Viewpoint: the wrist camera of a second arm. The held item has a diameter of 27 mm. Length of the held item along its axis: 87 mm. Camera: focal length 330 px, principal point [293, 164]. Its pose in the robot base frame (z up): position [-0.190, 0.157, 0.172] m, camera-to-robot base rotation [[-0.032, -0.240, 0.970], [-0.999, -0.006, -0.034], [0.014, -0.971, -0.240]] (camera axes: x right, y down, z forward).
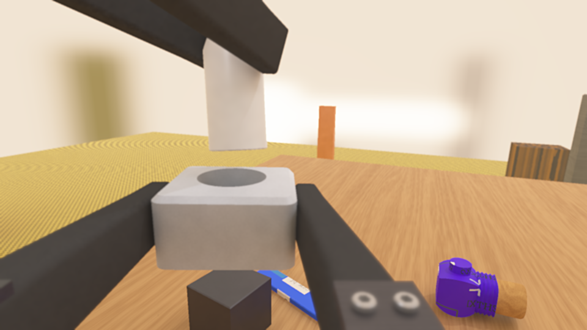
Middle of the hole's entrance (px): [232, 176]
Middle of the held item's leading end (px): [238, 149]
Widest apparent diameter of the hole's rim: 69 px
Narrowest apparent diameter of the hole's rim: 19 px
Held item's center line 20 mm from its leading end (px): [236, 106]
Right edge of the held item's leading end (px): [266, 148]
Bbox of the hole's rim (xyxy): [196, 168, 266, 186]
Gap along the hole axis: 1.11 cm
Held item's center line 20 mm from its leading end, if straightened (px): [237, 106]
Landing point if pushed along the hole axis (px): [239, 172]
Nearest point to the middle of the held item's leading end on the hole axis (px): [231, 152]
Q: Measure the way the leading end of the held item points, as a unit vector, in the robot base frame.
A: [-0.16, -0.05, -0.99]
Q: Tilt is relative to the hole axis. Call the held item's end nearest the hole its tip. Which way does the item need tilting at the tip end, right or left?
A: Left
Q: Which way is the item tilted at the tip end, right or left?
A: Right
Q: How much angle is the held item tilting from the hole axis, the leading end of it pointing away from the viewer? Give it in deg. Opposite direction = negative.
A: -9
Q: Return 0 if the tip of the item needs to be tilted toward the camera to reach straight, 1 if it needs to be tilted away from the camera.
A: 1
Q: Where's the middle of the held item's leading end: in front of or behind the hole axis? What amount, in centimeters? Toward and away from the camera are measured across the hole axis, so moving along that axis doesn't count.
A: Behind, 0.71 cm
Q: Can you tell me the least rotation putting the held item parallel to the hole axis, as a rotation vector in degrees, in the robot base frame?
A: [3, -9, 0]
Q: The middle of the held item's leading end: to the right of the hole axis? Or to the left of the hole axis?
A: Right
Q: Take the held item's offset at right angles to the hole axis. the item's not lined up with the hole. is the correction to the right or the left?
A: to the left
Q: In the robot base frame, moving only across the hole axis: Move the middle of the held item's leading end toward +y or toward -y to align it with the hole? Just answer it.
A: +y
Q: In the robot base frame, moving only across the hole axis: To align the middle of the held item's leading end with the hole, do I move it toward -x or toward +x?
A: -x
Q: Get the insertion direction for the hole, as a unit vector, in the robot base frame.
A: [0.00, 0.01, -1.00]
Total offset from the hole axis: 0.78 cm
